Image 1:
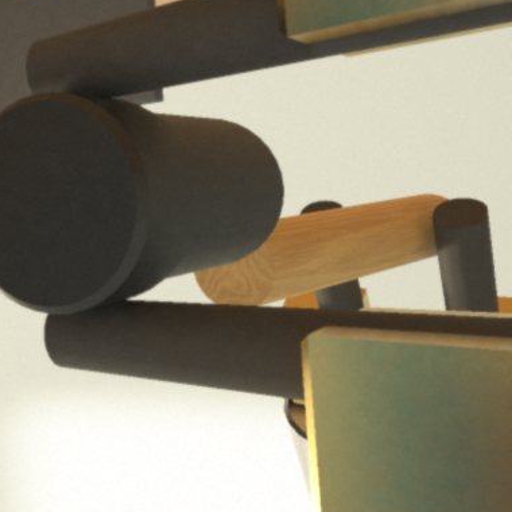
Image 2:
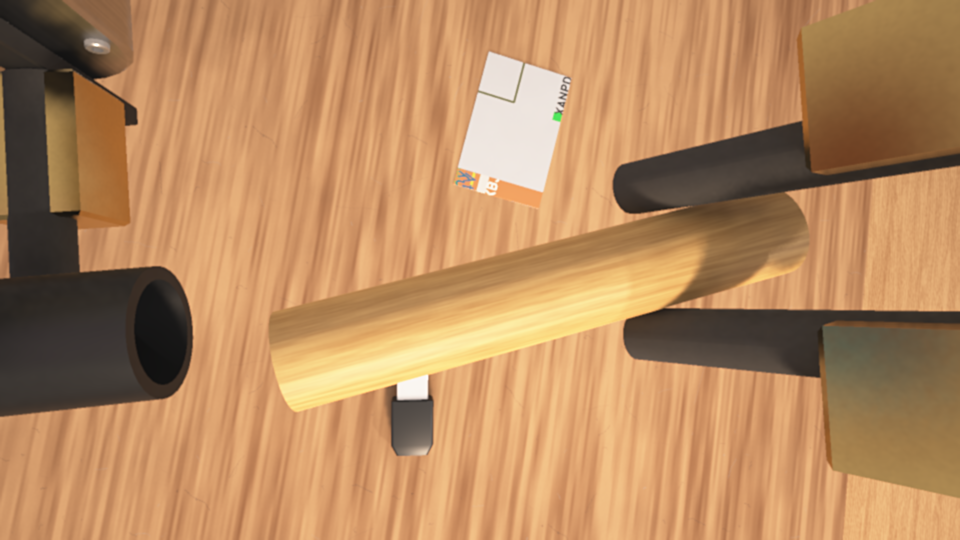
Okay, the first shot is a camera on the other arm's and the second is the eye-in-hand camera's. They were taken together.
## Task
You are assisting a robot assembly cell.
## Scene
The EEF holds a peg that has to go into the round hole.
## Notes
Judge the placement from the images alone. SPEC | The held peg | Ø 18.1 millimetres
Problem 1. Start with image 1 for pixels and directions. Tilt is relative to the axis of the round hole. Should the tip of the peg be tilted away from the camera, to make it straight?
No
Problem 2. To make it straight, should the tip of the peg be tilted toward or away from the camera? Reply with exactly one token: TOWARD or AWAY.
TOWARD
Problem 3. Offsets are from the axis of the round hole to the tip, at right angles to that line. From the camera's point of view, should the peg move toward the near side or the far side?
Toward the near side.
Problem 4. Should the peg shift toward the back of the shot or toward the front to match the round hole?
Toward the front
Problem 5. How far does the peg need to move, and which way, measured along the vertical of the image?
15.7 mm toward the top
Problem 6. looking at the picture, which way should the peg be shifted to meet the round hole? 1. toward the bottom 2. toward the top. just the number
2
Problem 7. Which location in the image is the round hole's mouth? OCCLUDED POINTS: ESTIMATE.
[201, 192]
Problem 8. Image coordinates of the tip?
[231, 268]
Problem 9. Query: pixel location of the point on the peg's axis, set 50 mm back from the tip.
[344, 243]
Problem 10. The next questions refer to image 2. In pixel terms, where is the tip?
[286, 360]
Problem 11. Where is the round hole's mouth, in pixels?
[163, 331]
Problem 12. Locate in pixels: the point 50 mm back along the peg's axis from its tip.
[550, 290]
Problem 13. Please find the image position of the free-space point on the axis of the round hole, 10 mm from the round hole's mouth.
[214, 326]
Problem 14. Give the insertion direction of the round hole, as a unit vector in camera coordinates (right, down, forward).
[-0.99, 0.09, -0.12]
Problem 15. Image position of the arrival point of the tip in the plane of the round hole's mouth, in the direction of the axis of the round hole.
[117, 378]
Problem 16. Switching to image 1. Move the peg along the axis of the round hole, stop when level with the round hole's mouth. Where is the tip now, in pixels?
[170, 284]
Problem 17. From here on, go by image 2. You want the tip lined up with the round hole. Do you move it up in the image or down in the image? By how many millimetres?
up, 7.8 mm
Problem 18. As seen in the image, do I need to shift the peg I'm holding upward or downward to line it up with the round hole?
upward
